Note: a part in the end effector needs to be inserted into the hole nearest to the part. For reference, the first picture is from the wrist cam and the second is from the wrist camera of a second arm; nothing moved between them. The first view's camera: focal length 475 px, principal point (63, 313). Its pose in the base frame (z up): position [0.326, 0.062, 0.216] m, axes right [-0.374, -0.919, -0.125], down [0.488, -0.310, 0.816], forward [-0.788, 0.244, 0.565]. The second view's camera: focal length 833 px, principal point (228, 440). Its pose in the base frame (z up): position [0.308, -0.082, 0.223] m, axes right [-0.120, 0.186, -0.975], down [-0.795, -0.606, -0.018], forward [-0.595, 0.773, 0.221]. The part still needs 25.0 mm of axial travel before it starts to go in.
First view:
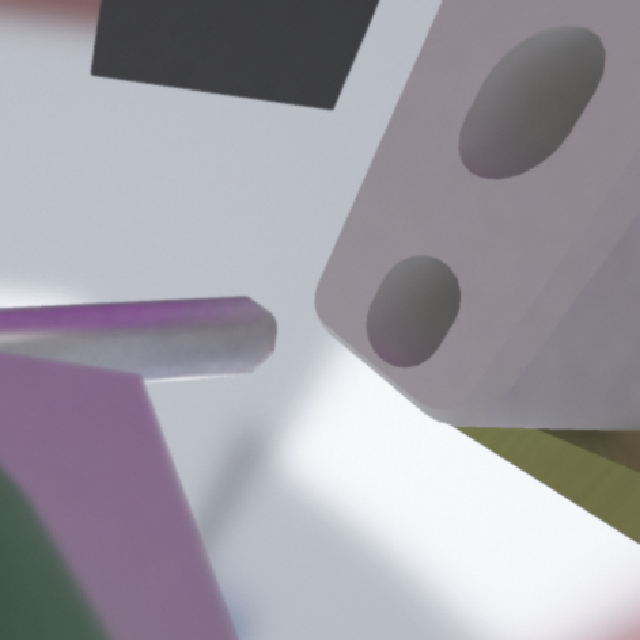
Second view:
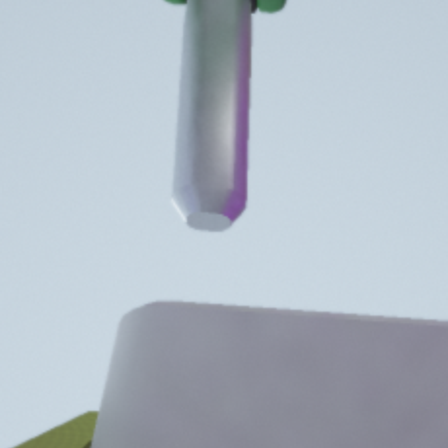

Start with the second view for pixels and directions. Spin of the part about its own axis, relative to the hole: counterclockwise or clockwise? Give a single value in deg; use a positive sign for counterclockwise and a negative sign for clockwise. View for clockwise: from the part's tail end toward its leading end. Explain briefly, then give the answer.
Across its leading end, its midline runs from (185, 219) to (231, 224)
Matched to the hole, that would run from (185, 222) to (231, 221)
So it's rolled about 14° counterclockwise
=> 14
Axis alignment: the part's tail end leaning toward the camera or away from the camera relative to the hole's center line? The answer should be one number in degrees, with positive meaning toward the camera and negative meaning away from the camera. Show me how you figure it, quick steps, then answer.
Leading end at (208, 222)
30 mm back along its center line: (215, 82)
If it were straight, that would be at (232, 89)
The difference has a component of 5.3 px toward the camera
At about 4.23 px/mm, that's 5.3 / 4.23 = 1.3 mm
Its tail end leans asin(1.3 / 30) = 2° that way, so its leading end points away from the camera
=> 2
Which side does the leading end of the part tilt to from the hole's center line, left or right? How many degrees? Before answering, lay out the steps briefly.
Leading end at (208, 222)
30 mm back along its center line: (215, 82)
If it were straight, that would be at (232, 89)
The difference has a component of 18.2 px left
At about 5.48 px/mm, that's 18.2 / 5.48 = 3.3 mm
Its tail end leans asin(3.3 / 30) = 6° that way, so its leading end points right
=> right, 6°
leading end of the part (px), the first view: (266, 334)
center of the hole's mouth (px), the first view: (408, 312)
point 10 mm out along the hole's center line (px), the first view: (356, 308)
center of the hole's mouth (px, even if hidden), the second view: (219, 356)
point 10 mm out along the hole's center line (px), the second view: (228, 302)
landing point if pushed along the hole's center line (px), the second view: (184, 350)
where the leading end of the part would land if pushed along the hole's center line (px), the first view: (397, 342)
